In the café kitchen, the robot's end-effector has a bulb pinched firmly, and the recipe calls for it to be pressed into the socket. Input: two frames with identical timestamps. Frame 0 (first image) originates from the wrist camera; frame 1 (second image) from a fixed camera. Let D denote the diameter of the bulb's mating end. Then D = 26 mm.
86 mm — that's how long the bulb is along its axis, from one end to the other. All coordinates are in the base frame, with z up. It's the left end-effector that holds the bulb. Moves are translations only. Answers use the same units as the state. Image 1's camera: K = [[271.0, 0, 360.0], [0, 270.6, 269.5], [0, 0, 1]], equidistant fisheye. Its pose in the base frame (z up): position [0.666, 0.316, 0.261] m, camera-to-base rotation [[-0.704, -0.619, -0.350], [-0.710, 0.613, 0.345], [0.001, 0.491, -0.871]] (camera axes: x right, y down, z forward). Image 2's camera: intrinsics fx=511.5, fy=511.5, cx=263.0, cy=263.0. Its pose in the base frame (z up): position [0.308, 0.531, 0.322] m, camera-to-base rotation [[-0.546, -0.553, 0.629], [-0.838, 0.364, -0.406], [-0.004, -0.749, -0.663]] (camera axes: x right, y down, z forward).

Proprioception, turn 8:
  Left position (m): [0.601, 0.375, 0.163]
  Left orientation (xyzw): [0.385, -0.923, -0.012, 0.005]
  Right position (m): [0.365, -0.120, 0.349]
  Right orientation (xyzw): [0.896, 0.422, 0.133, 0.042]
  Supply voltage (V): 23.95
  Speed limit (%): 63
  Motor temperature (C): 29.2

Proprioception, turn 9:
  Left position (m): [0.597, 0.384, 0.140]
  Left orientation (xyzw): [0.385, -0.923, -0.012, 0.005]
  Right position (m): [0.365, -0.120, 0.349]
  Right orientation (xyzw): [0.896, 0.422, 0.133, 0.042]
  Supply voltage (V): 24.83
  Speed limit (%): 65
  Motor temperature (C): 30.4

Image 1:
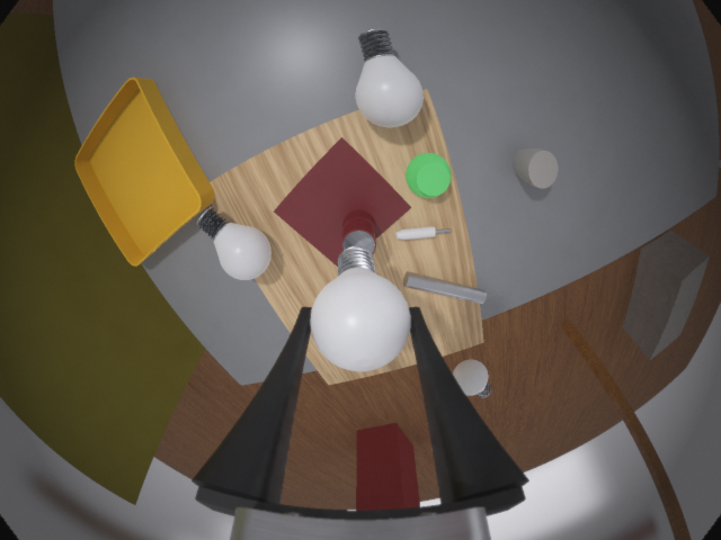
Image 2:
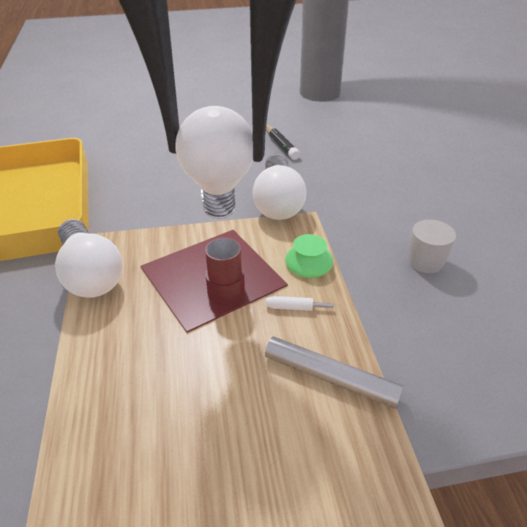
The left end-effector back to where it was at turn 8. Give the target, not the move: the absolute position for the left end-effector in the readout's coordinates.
[0.601, 0.375, 0.163]

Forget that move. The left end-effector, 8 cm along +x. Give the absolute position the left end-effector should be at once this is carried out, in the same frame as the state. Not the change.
[0.677, 0.384, 0.140]
